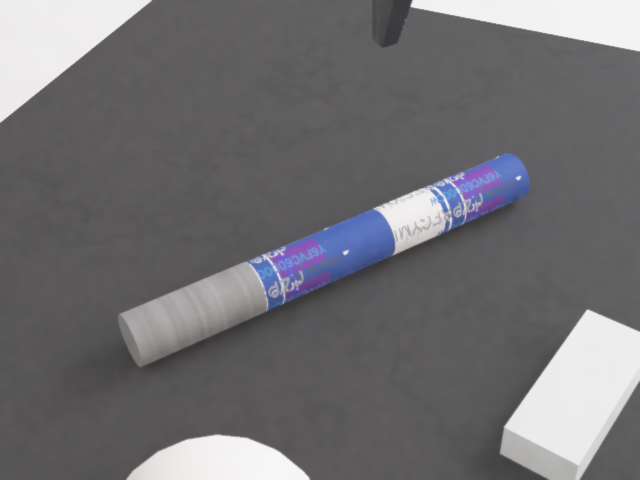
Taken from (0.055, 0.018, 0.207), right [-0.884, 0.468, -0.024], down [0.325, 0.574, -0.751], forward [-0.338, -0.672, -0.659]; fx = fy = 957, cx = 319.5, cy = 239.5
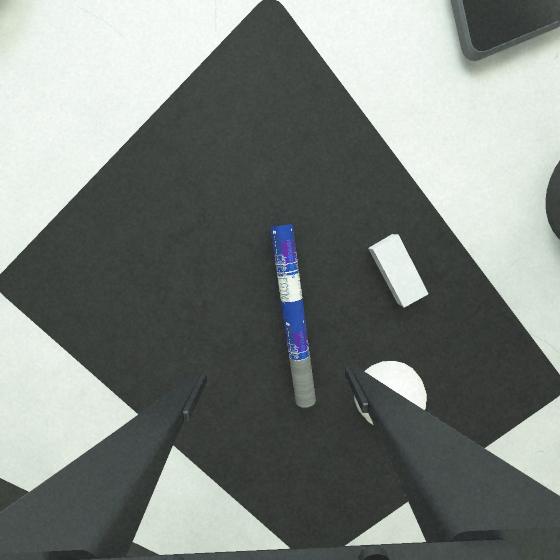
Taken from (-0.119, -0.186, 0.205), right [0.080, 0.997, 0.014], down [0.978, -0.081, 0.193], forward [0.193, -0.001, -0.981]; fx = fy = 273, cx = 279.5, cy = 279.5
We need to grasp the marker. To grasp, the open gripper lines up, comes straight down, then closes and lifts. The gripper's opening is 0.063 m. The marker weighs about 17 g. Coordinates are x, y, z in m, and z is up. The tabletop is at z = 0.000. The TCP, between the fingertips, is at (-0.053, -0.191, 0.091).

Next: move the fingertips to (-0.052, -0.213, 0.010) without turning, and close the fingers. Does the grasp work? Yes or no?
No

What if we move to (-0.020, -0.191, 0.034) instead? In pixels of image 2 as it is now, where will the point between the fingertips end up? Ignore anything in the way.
(279, 374)

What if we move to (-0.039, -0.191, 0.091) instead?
(278, 401)

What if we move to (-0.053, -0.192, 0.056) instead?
(274, 342)

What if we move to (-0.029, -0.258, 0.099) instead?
(130, 444)

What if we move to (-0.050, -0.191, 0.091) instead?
(276, 380)

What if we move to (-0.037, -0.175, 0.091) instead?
(313, 402)

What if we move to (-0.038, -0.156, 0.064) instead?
(339, 367)

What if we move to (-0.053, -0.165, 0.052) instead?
(320, 335)
